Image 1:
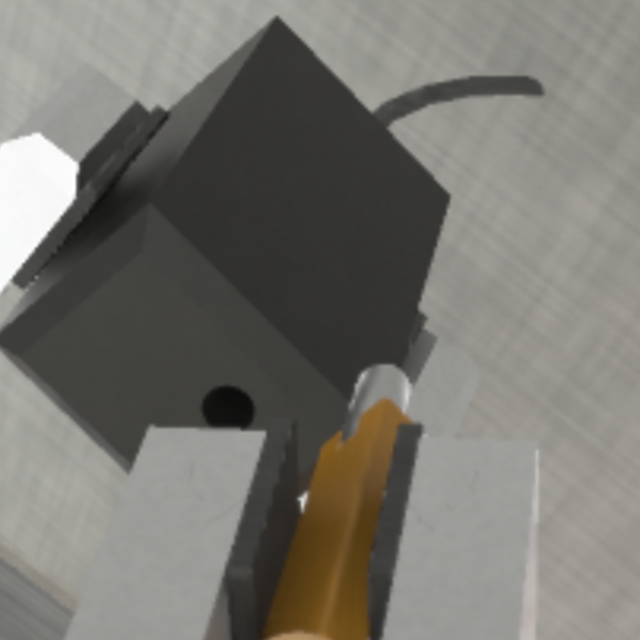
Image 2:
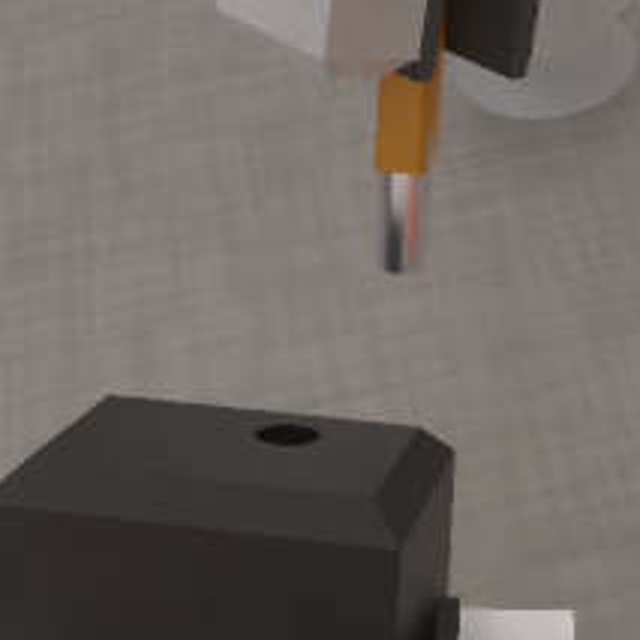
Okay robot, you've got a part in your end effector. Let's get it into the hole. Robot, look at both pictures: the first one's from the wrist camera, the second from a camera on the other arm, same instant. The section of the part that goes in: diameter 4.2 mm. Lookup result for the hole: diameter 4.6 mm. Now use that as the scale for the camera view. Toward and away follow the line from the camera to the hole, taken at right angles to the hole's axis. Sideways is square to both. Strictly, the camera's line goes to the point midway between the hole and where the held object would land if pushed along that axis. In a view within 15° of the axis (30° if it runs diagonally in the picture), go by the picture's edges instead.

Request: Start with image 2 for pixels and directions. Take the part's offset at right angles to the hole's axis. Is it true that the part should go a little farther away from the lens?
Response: No
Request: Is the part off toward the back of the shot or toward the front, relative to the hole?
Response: Toward the back
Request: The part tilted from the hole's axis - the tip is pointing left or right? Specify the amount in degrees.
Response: 1° left
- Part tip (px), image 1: (384, 383)
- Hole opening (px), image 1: (228, 409)
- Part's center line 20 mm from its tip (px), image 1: (344, 529)
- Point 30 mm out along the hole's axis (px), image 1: (128, 628)
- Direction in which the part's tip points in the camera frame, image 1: [0.02, -0.28, 0.96]
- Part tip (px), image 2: (399, 268)
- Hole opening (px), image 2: (288, 435)
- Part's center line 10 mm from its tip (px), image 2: (407, 144)
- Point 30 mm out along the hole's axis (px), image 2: (303, 14)
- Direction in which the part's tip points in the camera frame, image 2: [-0.07, 0.99, 0.15]
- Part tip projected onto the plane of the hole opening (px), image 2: (394, 376)
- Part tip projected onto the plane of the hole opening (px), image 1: (400, 331)
